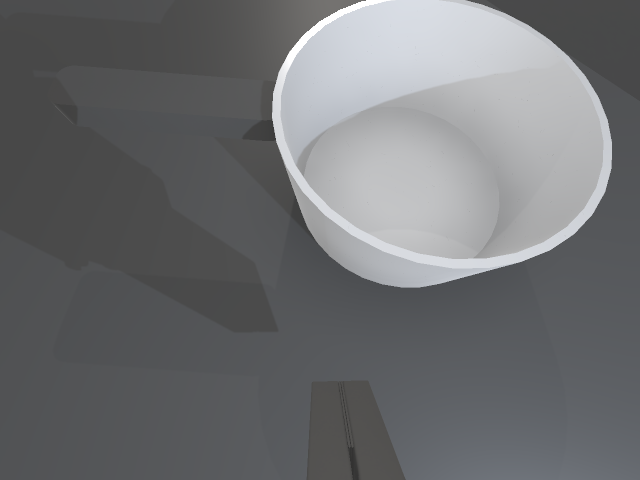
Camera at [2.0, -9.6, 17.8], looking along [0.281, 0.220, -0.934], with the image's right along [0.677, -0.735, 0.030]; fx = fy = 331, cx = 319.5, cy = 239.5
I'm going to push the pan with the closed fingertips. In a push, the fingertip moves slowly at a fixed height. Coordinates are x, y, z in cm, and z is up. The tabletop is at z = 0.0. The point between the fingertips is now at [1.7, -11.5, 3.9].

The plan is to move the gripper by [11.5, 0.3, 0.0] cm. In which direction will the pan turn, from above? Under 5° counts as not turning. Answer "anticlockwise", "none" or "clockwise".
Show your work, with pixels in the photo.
The push goes from [340, 407] to [494, 205].
In the photo, it goes mostly up.
The center of mass is at [402, 162]. Projected to the push's height, it's at [408, 147].
The push's line passes right of the center of mass.
Pushing up, right of the center of mass, turns it counterclockwise.
Answer: anticlockwise
